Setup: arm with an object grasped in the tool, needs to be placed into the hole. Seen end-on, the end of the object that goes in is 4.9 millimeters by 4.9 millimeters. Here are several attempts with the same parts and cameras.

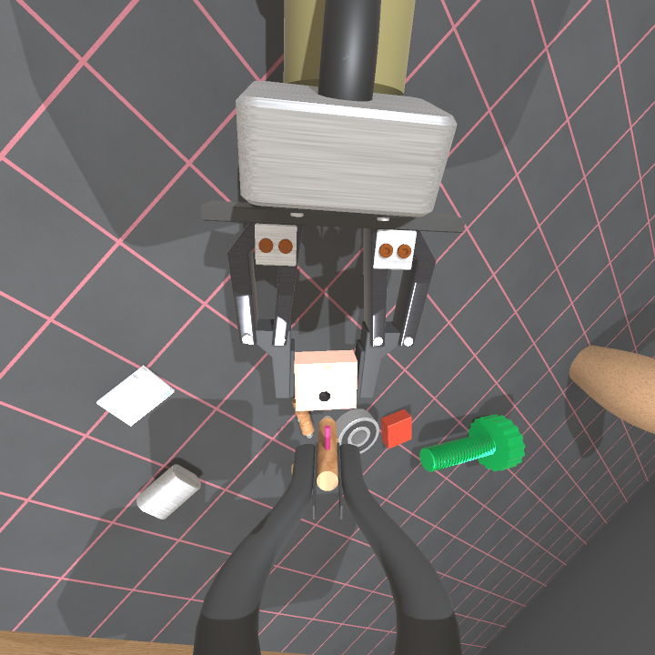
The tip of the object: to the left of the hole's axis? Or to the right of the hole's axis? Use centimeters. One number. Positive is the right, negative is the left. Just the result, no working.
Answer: -0.03
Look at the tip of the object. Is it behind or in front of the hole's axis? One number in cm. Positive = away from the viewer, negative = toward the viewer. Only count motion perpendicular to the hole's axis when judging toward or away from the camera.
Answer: -0.37

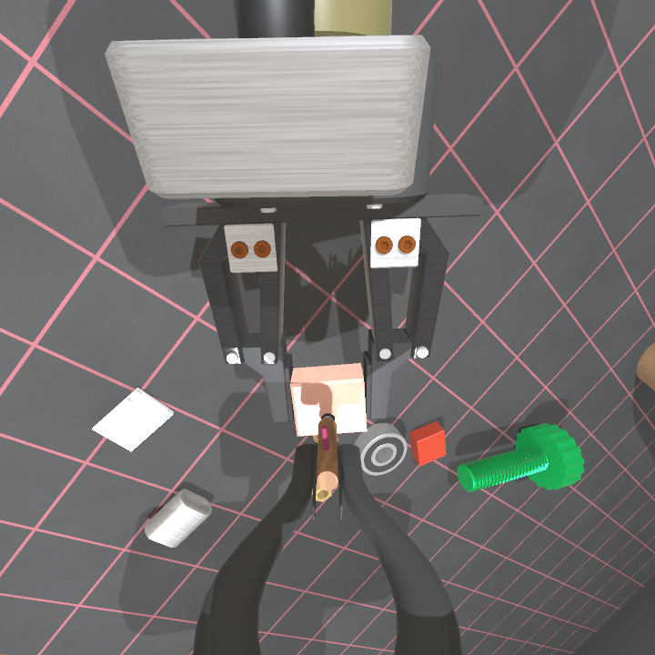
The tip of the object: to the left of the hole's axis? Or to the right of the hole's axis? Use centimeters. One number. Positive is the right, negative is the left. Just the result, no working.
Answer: -0.02
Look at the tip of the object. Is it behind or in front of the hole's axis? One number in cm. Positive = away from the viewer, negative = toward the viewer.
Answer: +0.02

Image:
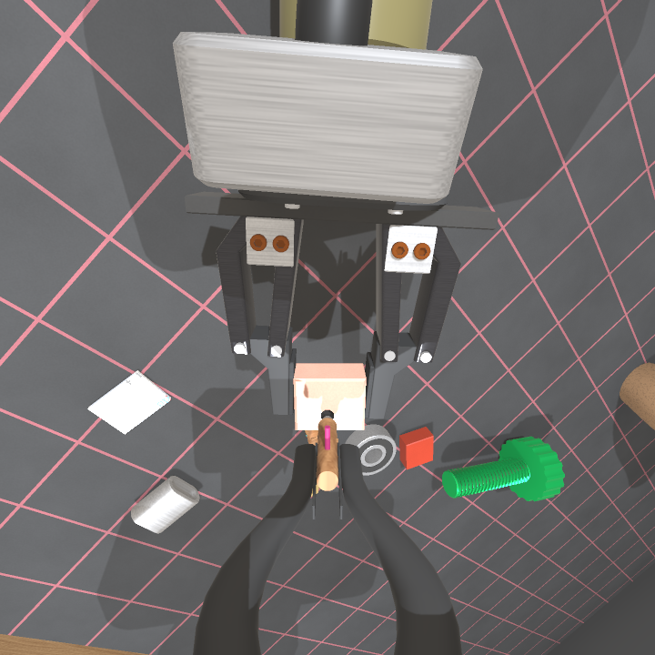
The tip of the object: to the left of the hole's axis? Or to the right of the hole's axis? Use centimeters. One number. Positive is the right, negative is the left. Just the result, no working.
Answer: 0.00
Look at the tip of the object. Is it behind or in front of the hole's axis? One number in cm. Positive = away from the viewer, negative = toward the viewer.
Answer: 0.00

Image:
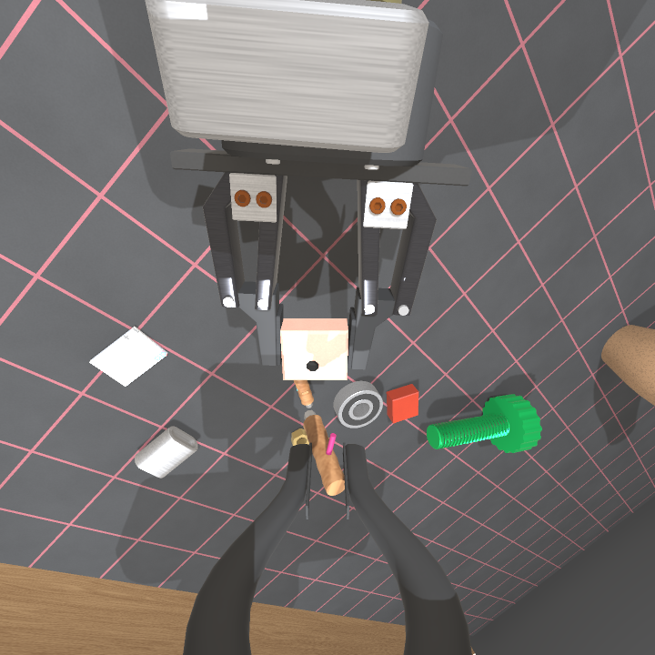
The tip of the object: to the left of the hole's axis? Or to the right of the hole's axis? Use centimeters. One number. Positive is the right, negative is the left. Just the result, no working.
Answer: 0.00
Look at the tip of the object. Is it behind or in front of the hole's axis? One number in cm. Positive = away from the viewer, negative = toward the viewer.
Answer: +0.96

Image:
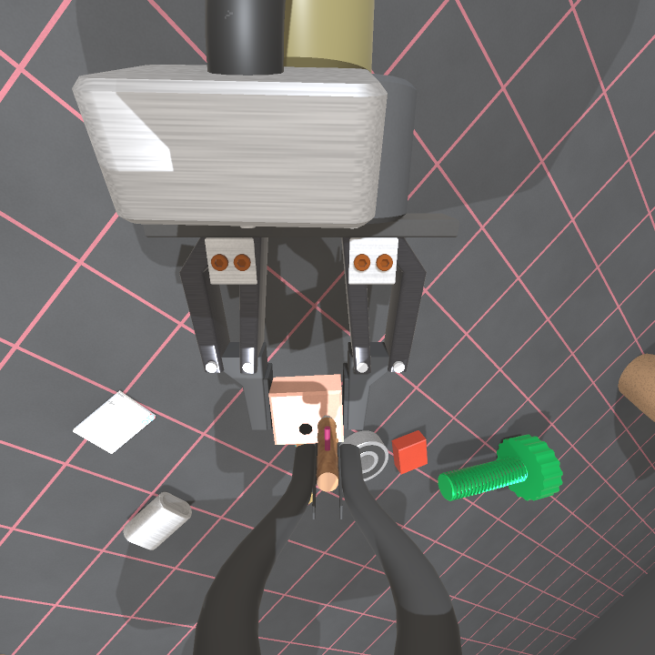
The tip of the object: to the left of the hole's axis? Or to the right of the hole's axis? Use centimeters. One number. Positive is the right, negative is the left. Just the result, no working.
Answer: +0.92
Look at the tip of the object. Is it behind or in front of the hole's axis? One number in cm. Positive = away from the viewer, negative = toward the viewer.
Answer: -0.62

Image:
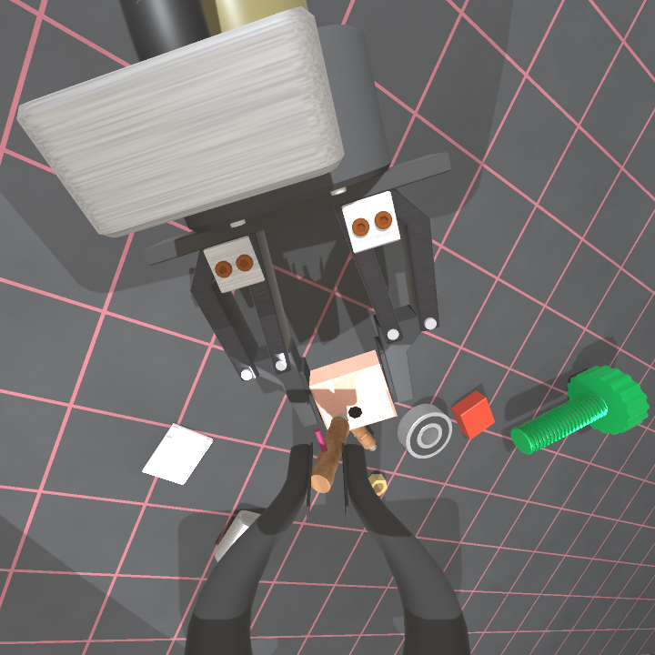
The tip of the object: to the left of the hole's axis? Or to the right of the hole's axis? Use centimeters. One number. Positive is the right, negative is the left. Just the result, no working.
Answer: -0.55
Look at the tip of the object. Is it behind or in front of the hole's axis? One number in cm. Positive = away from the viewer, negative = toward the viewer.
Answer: +0.14

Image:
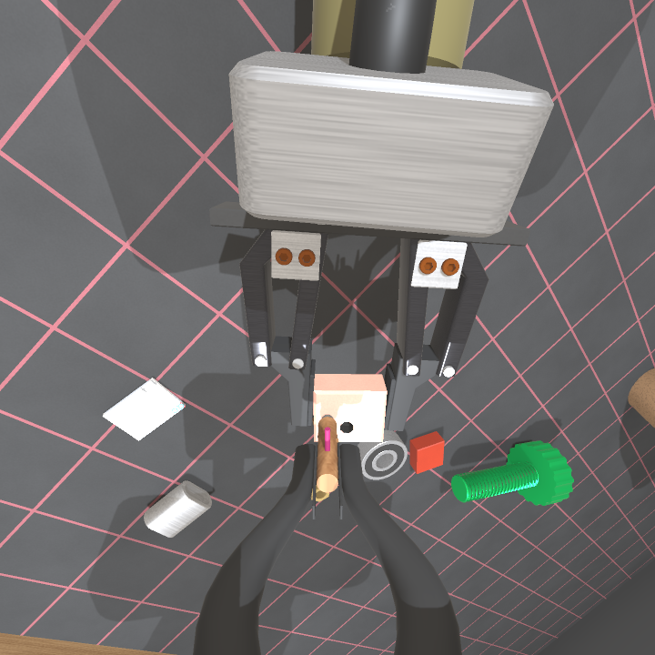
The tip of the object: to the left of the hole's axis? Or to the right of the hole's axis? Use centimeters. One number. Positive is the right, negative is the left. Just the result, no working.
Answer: -0.83
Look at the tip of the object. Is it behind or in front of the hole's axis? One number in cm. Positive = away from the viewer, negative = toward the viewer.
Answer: -0.56

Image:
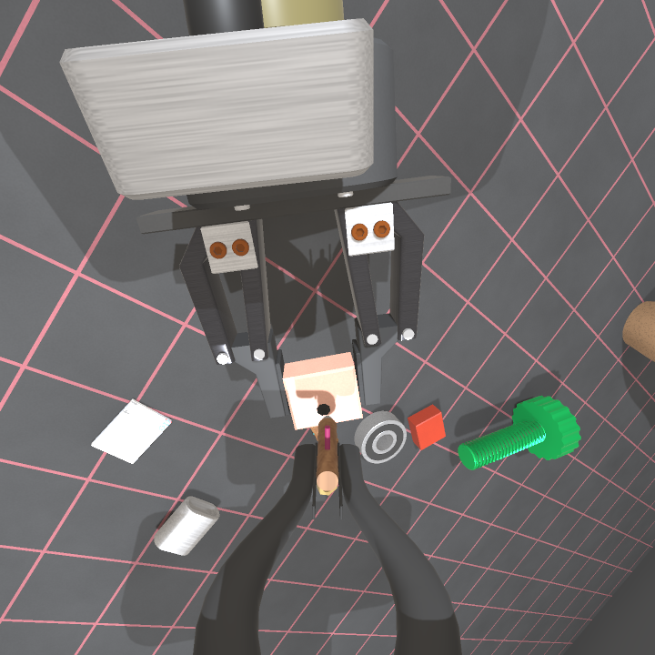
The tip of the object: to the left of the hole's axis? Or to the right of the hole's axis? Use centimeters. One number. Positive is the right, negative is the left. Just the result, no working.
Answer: +0.14
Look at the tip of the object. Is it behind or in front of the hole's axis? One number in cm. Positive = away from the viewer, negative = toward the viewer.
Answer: +0.29
